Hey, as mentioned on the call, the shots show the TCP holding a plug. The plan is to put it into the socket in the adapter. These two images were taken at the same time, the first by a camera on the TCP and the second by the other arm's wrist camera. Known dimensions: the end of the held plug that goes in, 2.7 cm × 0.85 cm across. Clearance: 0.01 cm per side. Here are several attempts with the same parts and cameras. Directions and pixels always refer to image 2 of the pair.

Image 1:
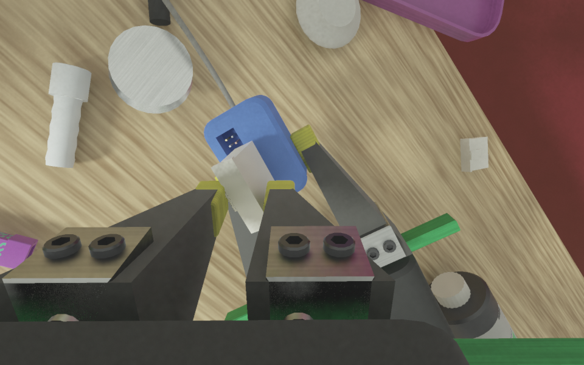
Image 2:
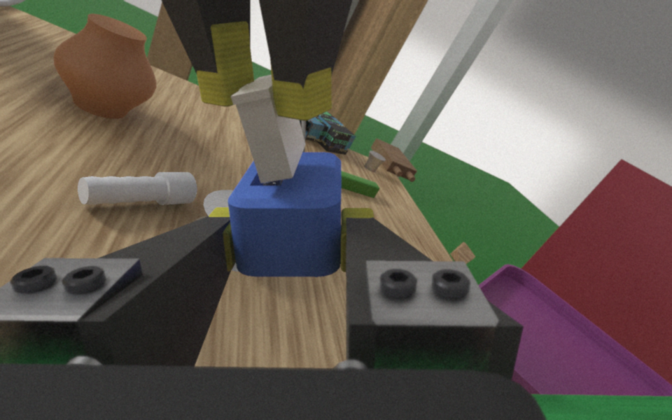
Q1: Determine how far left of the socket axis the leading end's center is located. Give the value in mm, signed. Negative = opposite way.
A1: -3.9
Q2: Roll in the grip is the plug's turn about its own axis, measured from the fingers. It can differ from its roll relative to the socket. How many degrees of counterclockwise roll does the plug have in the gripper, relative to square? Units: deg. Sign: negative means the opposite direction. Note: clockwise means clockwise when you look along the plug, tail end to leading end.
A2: 28
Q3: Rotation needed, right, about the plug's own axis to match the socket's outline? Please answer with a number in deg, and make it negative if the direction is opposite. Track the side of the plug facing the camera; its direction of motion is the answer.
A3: 2
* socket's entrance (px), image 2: [272, 169]
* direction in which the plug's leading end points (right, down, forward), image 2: [0.20, 0.87, 0.44]

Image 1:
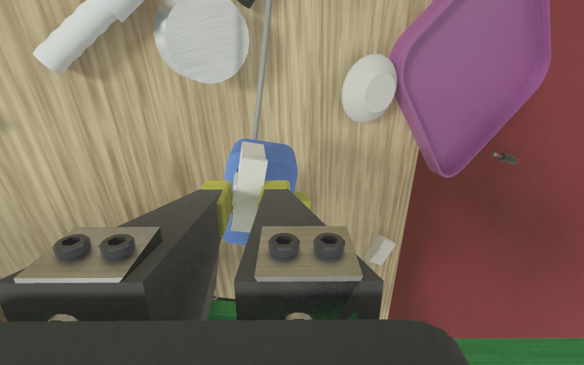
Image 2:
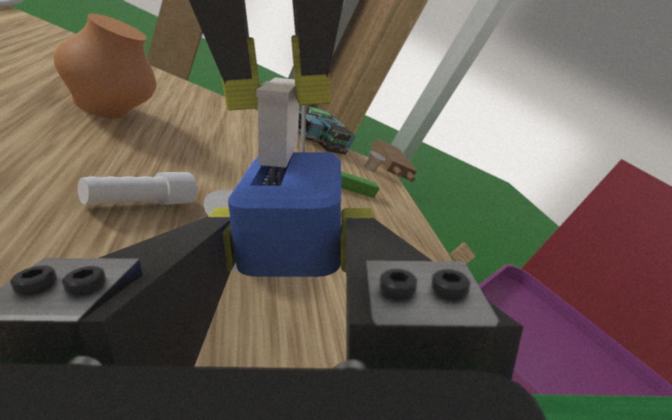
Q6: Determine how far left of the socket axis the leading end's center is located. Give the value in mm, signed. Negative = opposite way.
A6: -2.5
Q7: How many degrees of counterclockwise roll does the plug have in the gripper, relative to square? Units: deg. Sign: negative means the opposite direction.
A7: -11
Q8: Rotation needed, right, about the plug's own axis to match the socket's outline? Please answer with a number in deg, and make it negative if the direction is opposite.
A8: 2
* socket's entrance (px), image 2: [272, 169]
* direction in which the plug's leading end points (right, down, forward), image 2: [-0.08, 0.90, 0.43]

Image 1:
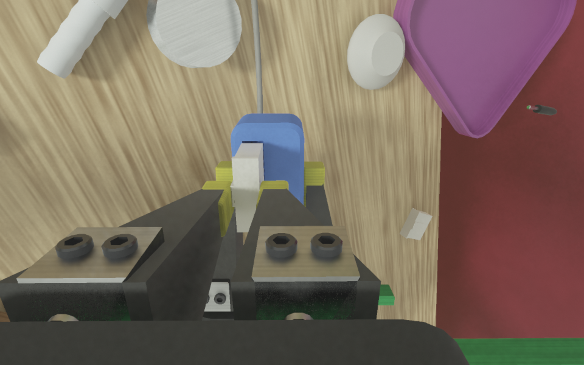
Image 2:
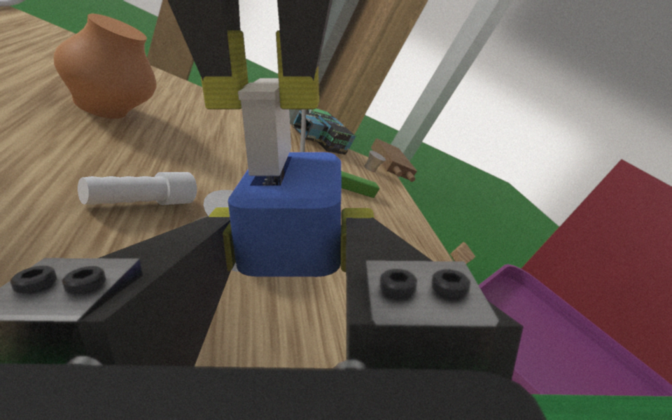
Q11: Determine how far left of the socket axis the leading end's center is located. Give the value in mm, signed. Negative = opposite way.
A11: 0.0
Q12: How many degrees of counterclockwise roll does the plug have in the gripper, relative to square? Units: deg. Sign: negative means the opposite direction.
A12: 0
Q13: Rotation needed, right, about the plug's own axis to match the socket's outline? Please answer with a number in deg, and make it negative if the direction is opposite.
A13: 0
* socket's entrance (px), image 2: [272, 169]
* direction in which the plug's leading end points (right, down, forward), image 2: [0.00, 0.90, 0.43]

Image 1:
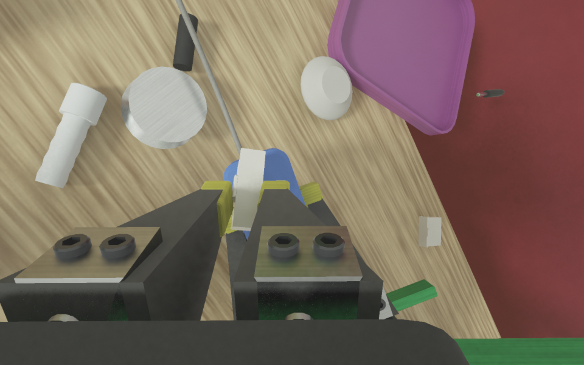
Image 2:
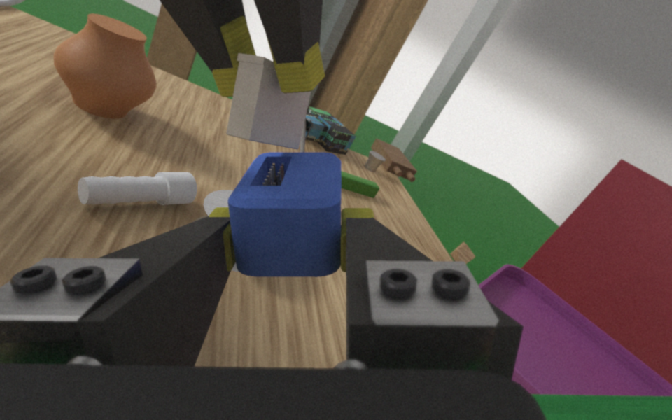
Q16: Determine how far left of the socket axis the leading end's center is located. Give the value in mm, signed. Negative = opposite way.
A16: 1.7
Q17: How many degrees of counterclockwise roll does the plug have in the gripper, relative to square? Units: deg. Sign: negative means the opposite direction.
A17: -4
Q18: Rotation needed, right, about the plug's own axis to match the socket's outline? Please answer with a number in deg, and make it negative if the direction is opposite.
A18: 27
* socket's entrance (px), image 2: [272, 169]
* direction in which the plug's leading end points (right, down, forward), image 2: [-0.23, 0.96, 0.16]
